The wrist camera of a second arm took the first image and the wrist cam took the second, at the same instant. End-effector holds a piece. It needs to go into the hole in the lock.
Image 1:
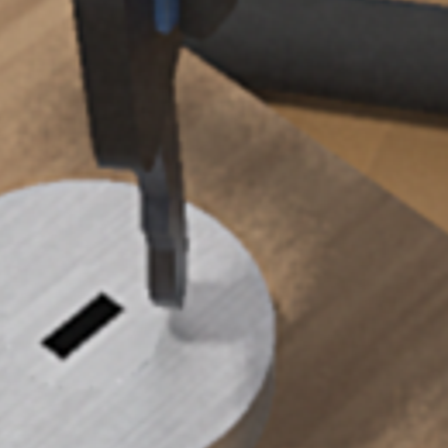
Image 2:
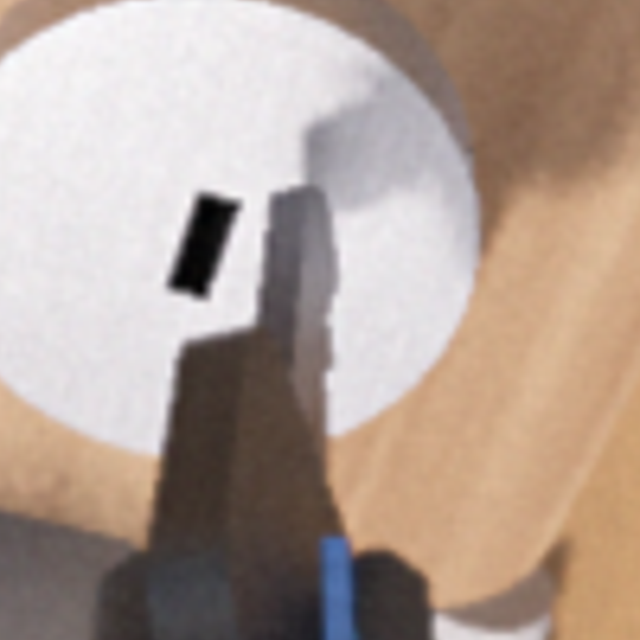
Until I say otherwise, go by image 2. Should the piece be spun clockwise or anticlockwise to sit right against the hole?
clockwise

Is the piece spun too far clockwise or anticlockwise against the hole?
anticlockwise

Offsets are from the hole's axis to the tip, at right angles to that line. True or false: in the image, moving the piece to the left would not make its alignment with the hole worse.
True

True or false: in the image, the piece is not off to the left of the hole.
True

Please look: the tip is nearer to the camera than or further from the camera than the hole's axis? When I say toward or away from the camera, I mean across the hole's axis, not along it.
nearer

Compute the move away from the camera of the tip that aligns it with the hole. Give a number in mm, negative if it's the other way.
+4

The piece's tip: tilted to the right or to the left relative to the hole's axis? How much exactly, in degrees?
right, 2°

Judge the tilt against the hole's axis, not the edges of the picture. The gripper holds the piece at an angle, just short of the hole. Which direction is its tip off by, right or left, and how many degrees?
Right, 2 degrees

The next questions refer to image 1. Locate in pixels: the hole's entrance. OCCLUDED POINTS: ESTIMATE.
(82, 326)

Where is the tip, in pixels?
(170, 298)

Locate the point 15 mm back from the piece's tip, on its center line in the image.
(156, 166)

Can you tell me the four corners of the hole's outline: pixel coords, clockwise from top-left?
(38, 343), (102, 291), (126, 309), (63, 362)

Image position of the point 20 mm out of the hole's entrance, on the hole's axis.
(60, 153)

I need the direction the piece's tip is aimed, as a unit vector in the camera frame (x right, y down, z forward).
[-0.02, 0.47, 0.88]

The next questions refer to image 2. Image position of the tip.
(309, 209)

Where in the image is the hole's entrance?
(202, 245)

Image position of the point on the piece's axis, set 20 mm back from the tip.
(290, 432)

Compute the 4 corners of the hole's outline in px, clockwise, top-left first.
(196, 186), (245, 200), (208, 302), (161, 290)

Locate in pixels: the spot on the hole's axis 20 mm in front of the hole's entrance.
(182, 465)

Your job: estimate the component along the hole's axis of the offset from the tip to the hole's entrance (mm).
2 mm

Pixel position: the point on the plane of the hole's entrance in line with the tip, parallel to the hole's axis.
(310, 186)

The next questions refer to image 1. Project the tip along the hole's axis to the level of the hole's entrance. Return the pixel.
(171, 317)
